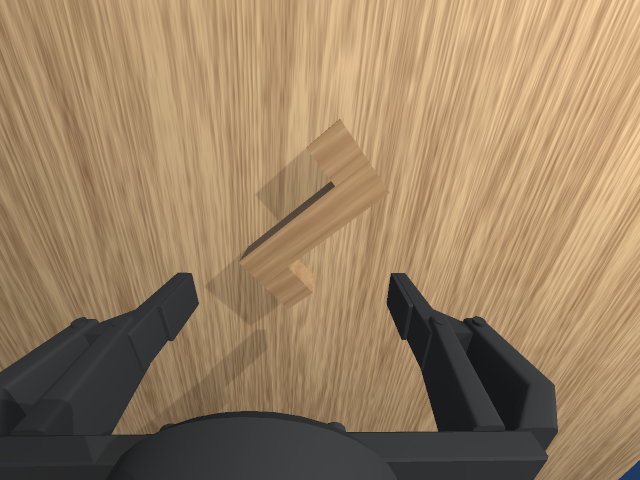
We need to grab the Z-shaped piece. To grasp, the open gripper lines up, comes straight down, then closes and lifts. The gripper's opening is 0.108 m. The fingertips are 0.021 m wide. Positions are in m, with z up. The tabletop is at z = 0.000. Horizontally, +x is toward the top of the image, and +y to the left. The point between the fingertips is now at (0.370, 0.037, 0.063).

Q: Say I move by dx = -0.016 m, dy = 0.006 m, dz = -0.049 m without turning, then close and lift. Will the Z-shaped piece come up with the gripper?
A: Yes
